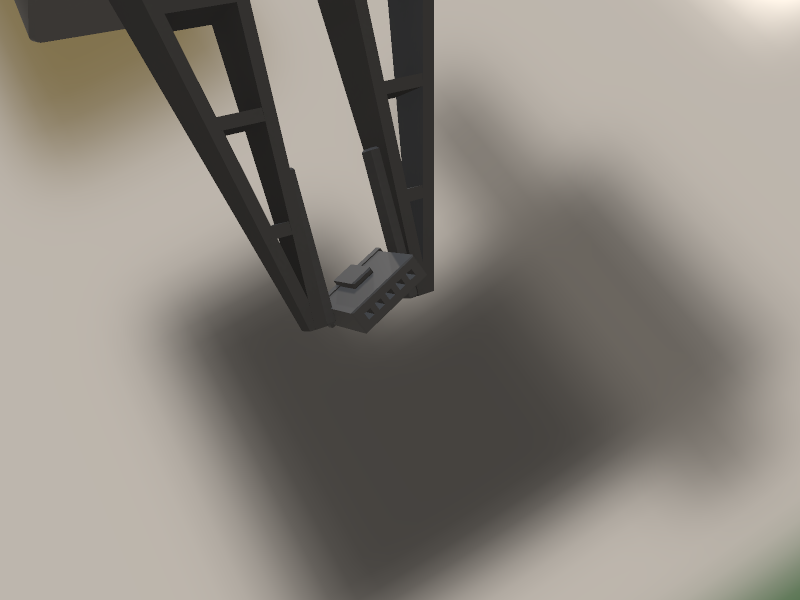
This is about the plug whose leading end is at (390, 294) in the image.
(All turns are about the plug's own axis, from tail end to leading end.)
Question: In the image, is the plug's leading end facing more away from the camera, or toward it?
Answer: Toward
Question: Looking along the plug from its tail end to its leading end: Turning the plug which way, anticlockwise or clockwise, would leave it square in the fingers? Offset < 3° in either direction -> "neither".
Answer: Anticlockwise
